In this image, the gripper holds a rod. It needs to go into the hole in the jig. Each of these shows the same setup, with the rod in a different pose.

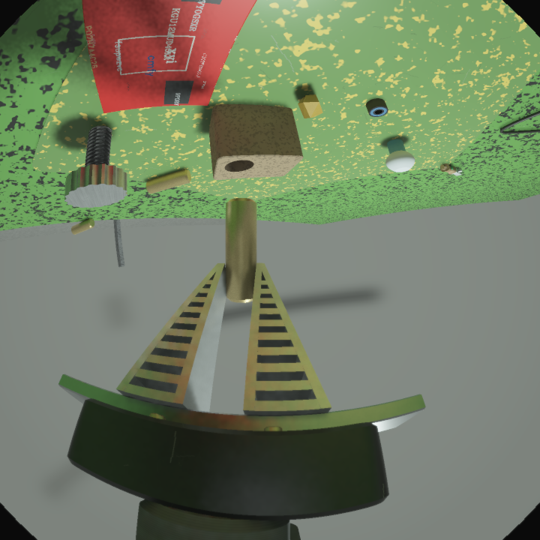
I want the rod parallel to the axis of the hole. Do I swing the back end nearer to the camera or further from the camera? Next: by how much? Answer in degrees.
1° nearer

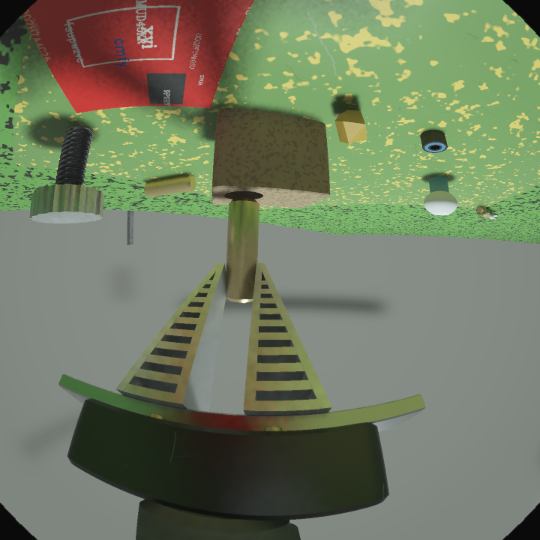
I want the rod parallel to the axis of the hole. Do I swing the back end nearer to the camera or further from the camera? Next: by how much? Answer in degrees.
1° further

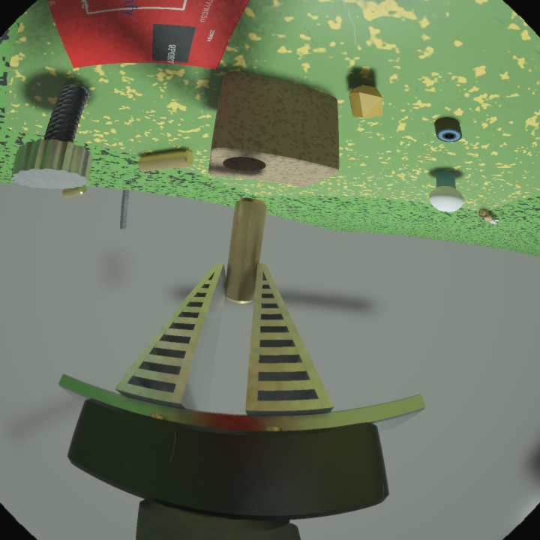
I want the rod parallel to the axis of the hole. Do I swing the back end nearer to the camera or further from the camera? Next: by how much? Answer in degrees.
3° nearer

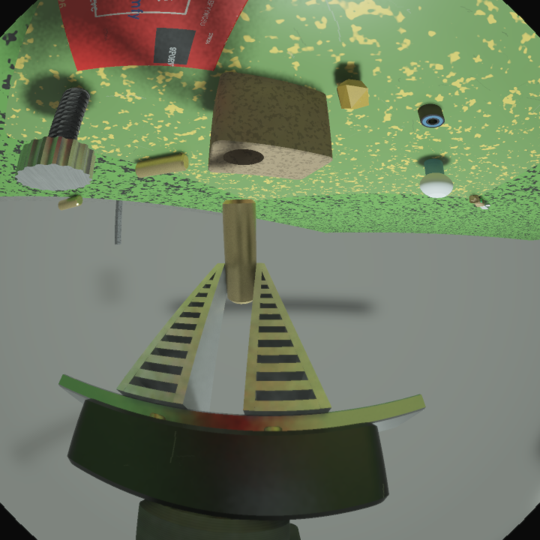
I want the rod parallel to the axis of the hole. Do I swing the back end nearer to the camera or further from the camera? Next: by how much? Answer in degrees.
13° nearer

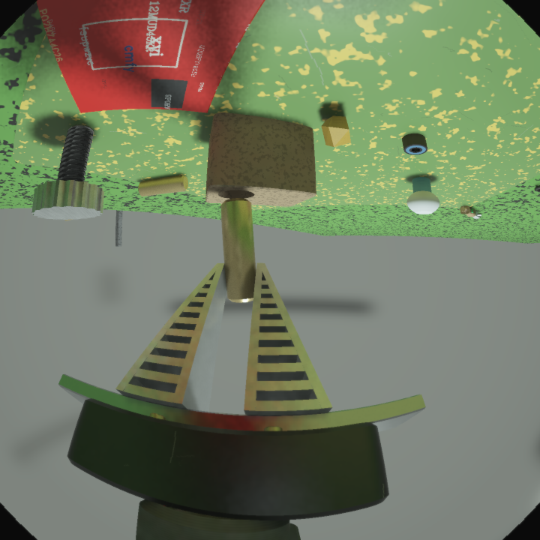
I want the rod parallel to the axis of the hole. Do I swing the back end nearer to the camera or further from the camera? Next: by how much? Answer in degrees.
2° further
